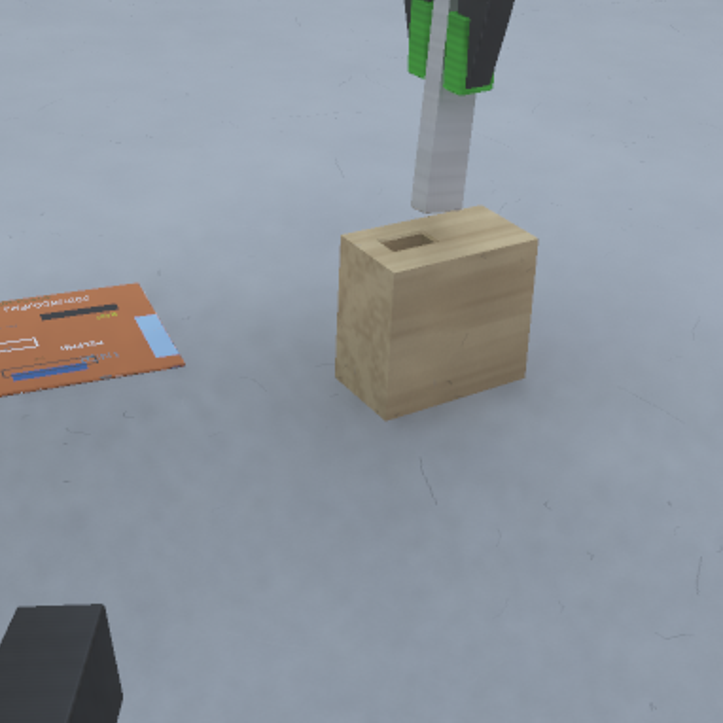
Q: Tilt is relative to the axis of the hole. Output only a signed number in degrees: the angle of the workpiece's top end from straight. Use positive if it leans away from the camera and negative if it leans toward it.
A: 8

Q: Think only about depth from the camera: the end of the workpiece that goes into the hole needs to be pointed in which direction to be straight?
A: Away from the camera

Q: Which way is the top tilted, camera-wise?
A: Away from the camera.

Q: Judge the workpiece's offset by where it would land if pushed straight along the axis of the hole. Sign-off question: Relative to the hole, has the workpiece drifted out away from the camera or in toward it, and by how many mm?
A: Out away from the camera, 4.2 mm

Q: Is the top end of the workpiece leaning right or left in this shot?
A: Right.

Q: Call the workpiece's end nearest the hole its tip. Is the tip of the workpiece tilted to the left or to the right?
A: The tip is tilted to the left.

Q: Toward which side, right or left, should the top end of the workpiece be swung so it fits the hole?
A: left

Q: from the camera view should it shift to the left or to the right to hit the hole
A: to the left

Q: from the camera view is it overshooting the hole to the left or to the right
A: to the right
